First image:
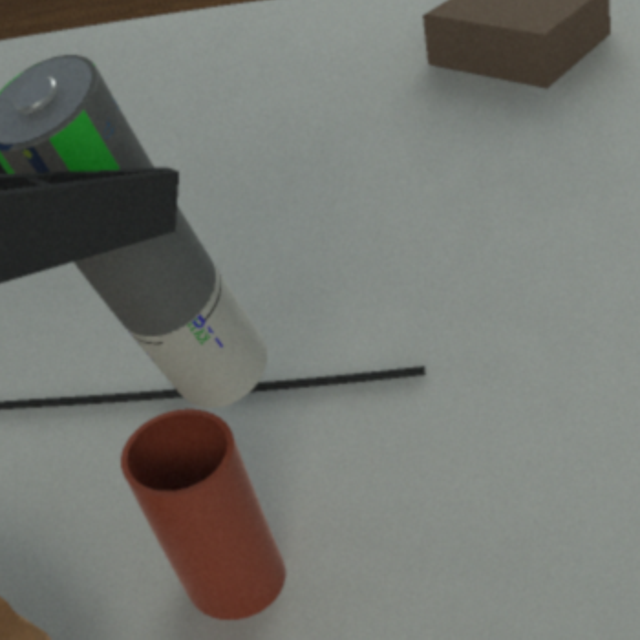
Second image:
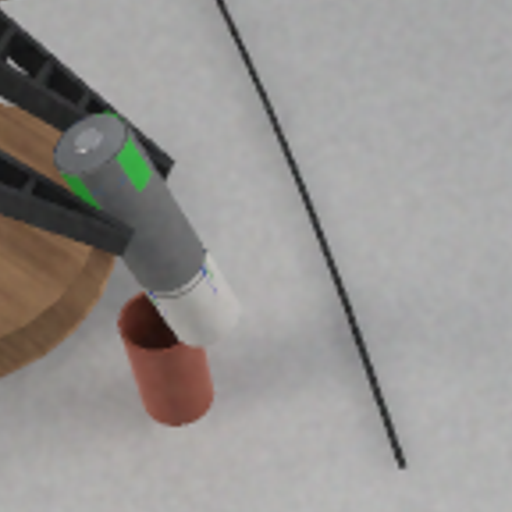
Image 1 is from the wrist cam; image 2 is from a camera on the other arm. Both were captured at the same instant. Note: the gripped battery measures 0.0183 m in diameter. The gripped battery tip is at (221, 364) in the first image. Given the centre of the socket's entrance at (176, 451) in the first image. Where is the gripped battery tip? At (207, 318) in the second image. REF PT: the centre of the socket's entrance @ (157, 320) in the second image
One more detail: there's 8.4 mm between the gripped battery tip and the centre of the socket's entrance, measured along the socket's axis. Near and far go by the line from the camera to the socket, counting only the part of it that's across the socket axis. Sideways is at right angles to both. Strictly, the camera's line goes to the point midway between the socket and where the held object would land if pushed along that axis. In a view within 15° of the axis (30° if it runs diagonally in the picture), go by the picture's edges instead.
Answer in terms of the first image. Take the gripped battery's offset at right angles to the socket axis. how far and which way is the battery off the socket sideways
13.2 mm right

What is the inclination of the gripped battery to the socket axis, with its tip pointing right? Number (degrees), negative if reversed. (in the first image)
13

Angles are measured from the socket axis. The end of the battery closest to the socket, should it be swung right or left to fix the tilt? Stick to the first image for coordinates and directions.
It should be swung left.

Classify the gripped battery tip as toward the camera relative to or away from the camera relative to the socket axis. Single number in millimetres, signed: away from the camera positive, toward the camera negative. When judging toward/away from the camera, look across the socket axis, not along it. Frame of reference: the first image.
8.2

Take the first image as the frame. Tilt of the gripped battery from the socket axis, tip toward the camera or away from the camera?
Away

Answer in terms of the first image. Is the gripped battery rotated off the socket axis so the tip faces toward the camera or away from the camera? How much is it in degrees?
Away, 11°
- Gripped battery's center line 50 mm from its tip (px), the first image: (86, 175)
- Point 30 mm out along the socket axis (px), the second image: (138, 252)
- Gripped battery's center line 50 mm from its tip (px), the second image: (120, 188)
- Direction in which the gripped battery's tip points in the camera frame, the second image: [0.31, 0.50, 0.81]
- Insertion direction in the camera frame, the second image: [0.03, 0.47, 0.88]
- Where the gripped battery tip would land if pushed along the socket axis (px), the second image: (211, 336)
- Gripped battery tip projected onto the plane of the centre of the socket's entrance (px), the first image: (232, 398)

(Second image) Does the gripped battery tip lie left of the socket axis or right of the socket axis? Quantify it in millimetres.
Right, 12.8 mm

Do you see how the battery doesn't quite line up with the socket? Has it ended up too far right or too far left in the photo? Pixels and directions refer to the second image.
It's ended up too far right.
